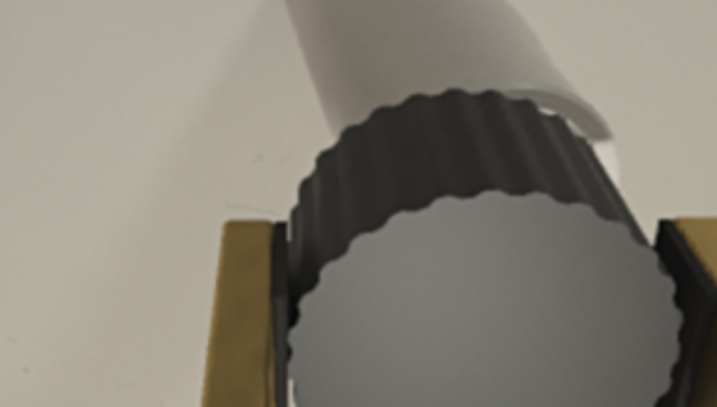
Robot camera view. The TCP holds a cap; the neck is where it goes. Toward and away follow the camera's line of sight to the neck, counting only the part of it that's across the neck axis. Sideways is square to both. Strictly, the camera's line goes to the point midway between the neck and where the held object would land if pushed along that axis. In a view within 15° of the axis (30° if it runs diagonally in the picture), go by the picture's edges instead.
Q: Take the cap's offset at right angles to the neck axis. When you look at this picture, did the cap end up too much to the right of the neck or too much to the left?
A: left

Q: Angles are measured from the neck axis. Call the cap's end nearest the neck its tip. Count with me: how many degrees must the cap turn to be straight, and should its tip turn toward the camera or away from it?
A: 5 degrees, toward the camera.

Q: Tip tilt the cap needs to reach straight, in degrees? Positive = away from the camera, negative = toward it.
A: -5°

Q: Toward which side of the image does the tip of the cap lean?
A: Right

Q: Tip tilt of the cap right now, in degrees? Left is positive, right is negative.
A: -6°

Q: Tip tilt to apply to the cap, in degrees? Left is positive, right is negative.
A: +6°

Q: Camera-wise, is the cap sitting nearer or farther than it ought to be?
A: nearer

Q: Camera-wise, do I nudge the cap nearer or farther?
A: farther
